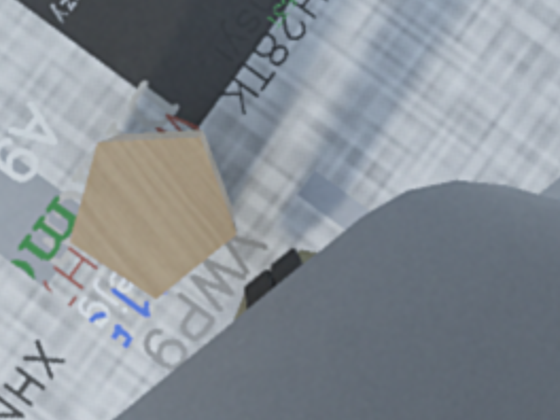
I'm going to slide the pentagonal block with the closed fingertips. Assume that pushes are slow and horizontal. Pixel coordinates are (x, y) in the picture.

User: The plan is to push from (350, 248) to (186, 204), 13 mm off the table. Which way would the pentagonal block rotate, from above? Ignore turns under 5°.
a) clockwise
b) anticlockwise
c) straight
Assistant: c
